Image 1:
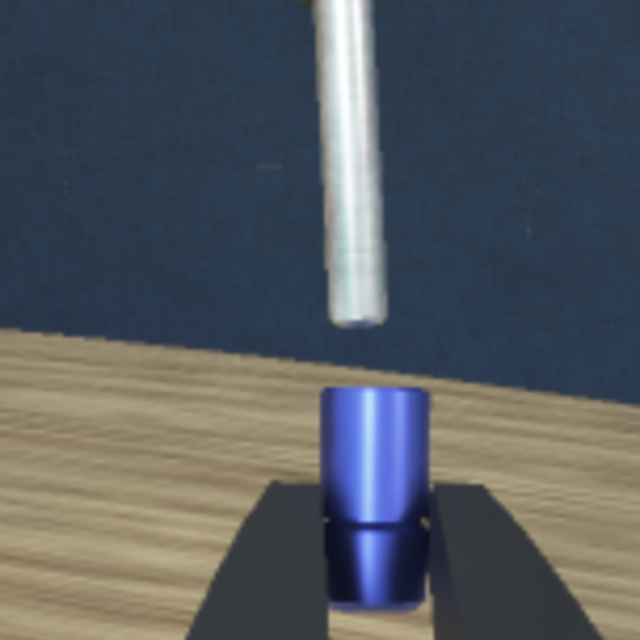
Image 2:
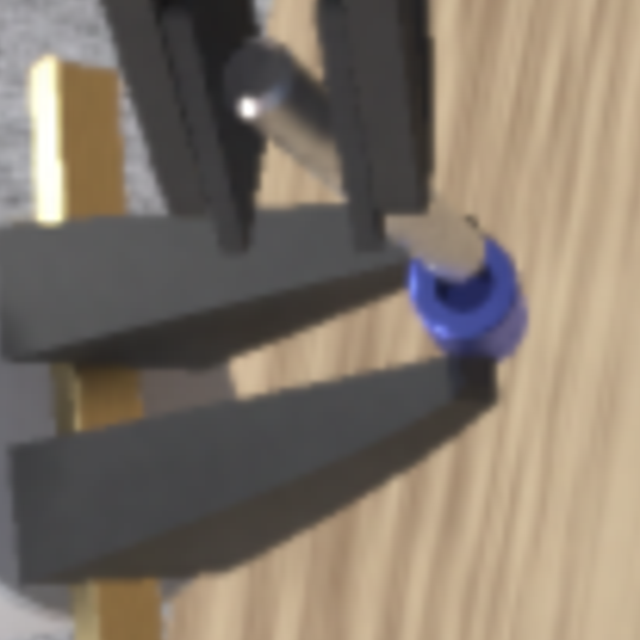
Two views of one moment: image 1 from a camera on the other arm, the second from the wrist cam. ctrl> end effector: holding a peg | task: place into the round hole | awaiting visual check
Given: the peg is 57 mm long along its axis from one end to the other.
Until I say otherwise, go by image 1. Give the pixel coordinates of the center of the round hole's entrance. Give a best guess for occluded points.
(375, 389)

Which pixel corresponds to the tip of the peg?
(358, 324)

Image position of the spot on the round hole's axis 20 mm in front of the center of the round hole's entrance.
(376, 208)

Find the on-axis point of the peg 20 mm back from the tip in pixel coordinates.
(350, 141)

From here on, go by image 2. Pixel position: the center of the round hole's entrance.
(463, 283)

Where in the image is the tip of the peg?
(458, 253)

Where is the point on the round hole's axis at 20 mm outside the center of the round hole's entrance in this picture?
(447, 244)

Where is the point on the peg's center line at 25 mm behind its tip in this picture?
(384, 188)

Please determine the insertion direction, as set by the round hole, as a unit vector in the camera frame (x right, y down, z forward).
[0.00, 0.15, 0.99]

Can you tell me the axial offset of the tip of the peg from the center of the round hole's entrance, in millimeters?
7

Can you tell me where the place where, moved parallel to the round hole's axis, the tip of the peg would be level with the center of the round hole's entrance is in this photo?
(463, 266)

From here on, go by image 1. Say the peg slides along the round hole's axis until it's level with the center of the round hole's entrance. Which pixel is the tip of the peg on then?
(358, 388)

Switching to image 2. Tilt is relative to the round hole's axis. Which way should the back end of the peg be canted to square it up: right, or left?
It should be canted right.

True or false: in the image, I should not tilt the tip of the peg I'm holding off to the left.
False

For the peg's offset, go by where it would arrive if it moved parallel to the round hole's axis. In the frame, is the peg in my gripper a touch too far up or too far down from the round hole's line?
up

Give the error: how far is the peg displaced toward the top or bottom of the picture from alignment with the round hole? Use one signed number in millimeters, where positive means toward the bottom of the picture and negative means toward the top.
-2 mm

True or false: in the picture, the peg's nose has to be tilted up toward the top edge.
True

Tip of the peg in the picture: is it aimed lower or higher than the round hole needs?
lower
